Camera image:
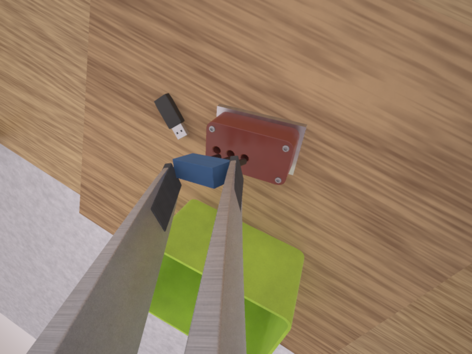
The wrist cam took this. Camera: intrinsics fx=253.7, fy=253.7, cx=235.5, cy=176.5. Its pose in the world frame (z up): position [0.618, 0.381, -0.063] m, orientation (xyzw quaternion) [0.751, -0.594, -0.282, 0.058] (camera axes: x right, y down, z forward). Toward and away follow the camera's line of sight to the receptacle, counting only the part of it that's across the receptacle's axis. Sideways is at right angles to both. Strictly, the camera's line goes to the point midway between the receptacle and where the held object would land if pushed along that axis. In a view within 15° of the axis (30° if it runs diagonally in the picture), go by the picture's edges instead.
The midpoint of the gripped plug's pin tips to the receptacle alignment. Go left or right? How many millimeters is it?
left, 2.7 mm
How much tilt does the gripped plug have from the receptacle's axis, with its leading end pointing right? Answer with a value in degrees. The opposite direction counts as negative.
20
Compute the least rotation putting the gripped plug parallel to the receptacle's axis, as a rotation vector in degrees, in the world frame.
[19, -7, 2]
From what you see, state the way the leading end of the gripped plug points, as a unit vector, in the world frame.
[-0.02, -0.33, -0.94]
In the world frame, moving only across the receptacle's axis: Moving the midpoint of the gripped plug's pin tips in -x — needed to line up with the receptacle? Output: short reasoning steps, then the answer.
Move right ≈ -2.7 mm, along [-0.49, -0.87, -0.05]
Move away from the camera ≈ 8.0 mm, along [-0.87, 0.49, -0.09]
x: -2.7 × -0.49 + 8.0 × -0.87 = -5.6 mm
So: yes
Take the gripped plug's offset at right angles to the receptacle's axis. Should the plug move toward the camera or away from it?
away
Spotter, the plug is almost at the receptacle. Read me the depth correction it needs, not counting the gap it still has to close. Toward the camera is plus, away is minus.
-8.0 mm
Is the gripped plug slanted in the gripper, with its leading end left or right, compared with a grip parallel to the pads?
right
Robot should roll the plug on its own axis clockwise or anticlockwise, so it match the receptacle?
clockwise
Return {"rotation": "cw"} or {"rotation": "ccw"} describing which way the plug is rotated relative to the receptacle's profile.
{"rotation": "ccw"}
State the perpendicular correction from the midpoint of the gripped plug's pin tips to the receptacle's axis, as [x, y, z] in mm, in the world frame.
[-5.6, 6.3, -0.6]
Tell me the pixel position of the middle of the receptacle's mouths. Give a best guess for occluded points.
(230, 154)
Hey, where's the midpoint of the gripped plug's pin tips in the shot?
(231, 158)
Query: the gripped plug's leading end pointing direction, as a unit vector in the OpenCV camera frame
[0.64, -0.29, 0.71]
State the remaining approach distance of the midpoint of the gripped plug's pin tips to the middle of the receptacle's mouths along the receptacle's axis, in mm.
14.4 mm
